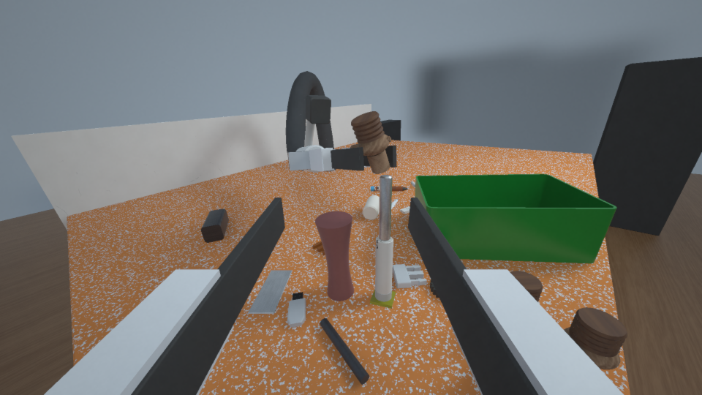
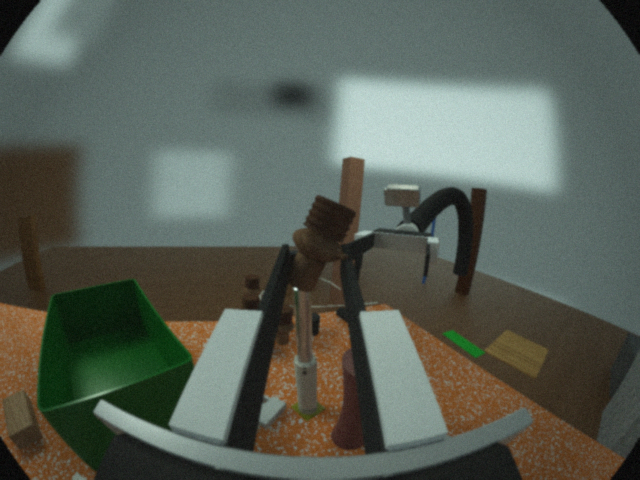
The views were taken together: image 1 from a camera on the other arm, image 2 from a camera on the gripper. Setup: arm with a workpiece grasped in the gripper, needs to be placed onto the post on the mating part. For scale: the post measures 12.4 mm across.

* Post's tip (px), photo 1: (386, 175)
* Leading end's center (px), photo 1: (381, 169)
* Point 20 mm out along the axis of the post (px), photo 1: (386, 155)
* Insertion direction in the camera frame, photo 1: [0.02, 0.96, 0.29]
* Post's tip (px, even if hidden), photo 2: (302, 285)
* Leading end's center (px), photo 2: (299, 284)
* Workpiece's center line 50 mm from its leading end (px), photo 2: (333, 210)
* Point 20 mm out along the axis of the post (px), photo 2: (301, 257)
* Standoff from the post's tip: 5.2 mm
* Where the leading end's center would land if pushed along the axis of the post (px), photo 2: (299, 291)
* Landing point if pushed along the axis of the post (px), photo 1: (381, 174)
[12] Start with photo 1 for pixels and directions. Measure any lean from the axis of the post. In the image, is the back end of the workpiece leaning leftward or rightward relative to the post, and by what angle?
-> Leftward, 16.7°
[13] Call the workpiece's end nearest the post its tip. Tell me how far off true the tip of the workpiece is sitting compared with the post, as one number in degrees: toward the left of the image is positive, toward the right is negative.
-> -16.7°
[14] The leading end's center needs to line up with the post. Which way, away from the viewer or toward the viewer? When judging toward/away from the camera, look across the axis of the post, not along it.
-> Toward
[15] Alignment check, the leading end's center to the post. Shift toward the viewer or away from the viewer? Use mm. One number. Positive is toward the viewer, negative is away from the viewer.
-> 8.5
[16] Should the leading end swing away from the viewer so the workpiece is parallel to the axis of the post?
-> No
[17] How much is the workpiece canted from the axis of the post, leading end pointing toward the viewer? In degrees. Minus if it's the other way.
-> -19.2
